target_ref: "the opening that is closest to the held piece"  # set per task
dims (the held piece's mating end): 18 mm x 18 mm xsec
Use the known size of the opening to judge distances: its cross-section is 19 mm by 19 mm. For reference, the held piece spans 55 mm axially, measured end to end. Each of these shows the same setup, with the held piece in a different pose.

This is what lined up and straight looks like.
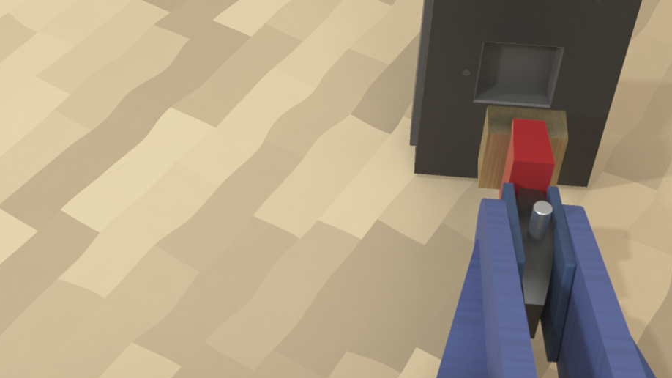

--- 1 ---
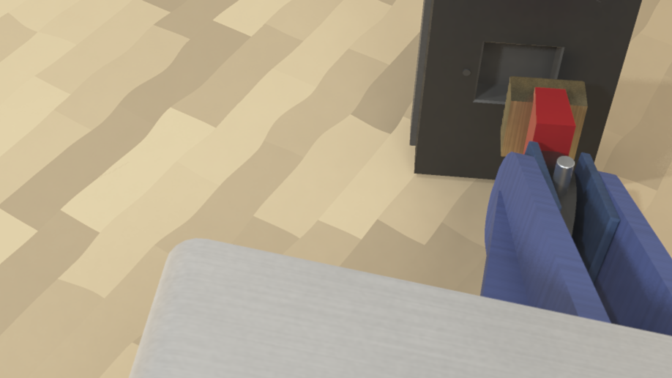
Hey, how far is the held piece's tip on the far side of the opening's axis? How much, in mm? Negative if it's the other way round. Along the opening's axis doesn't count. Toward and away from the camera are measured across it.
4.6

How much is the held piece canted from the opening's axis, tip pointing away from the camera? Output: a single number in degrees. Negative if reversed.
2.0

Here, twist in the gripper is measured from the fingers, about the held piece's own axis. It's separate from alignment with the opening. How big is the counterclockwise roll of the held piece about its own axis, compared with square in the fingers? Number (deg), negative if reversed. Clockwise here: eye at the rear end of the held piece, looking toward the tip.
10.8

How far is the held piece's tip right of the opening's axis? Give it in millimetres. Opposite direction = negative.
5.4

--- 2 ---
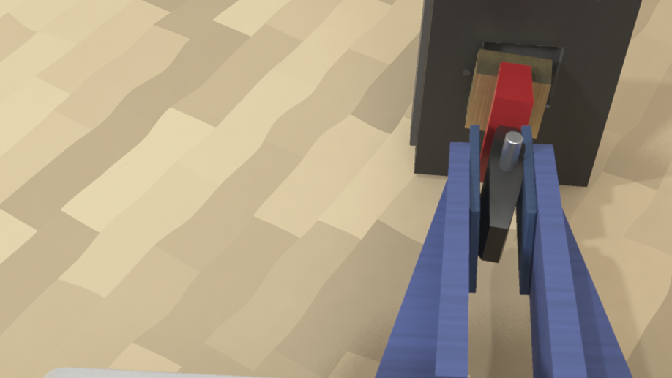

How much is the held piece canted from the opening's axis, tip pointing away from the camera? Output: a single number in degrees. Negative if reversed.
0.9

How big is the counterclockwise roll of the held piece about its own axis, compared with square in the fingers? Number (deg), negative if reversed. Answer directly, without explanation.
-6.9

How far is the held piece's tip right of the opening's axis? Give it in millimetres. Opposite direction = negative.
-2.1

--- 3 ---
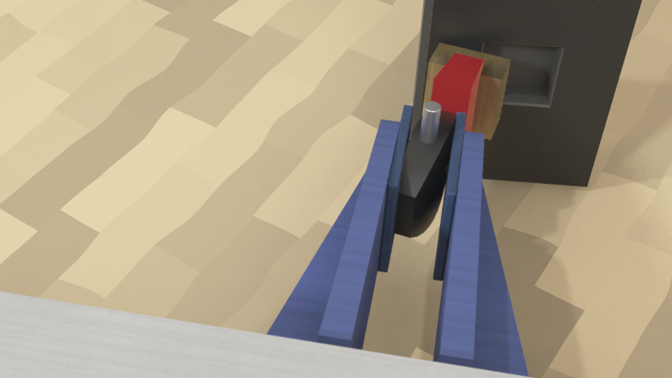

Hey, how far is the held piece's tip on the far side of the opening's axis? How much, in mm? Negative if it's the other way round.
-2.7

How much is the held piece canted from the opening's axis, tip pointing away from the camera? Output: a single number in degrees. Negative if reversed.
8.8

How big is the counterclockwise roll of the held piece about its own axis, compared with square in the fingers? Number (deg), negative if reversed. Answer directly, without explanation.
0.0

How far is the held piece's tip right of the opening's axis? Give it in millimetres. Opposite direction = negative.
-11.6

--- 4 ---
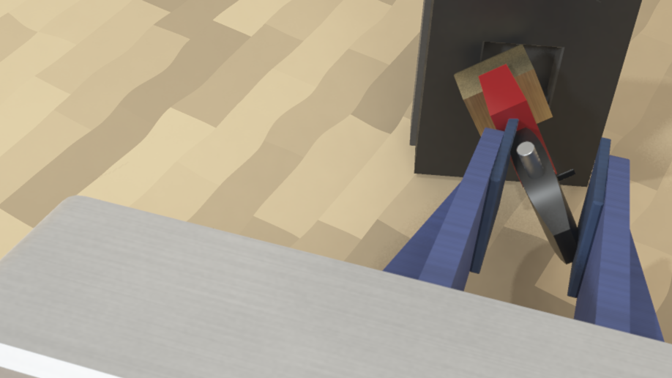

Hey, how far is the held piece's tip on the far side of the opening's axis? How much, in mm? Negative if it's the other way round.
-1.1

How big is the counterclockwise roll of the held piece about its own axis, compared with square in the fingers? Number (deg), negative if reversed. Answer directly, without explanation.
25.3

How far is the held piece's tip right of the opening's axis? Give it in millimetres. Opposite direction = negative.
-5.0

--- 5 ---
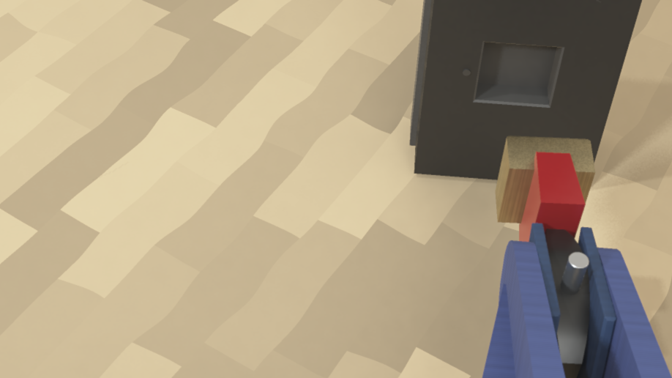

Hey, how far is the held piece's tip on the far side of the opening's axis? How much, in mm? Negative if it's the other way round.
-6.3

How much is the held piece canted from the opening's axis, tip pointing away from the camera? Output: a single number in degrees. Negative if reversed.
-2.8

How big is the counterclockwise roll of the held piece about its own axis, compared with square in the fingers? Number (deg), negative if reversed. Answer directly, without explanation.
-0.1

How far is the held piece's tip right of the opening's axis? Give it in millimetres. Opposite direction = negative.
4.3

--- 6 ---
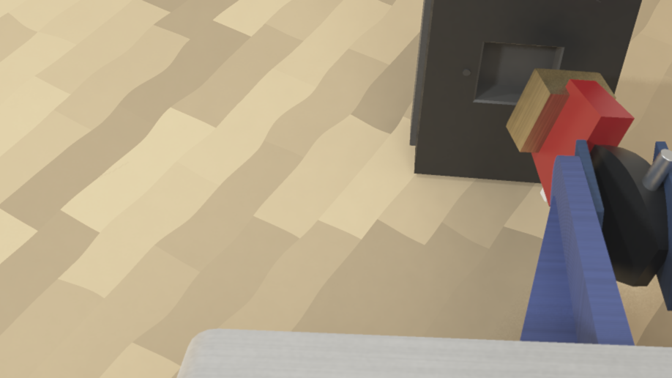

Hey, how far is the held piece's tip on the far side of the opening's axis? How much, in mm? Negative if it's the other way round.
-1.4

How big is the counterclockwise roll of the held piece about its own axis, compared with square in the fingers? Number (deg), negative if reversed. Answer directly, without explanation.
-19.5

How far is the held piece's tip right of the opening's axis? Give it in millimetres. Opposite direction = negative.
7.8

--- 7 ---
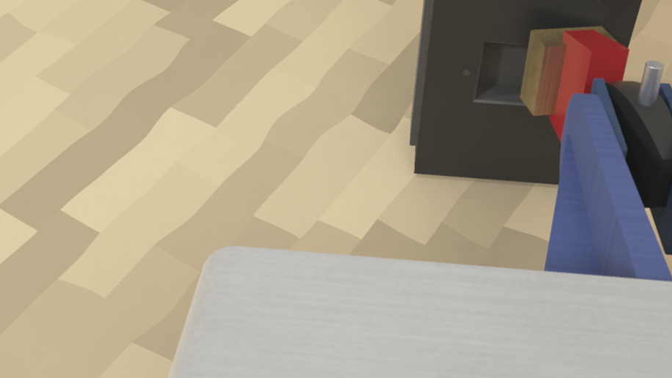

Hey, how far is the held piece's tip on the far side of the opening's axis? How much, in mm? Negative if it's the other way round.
-7.3

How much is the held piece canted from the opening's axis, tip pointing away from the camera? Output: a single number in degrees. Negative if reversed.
9.6

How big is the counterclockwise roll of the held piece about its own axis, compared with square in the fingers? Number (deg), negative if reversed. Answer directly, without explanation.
-0.1

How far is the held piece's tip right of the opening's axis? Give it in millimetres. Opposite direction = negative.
10.3
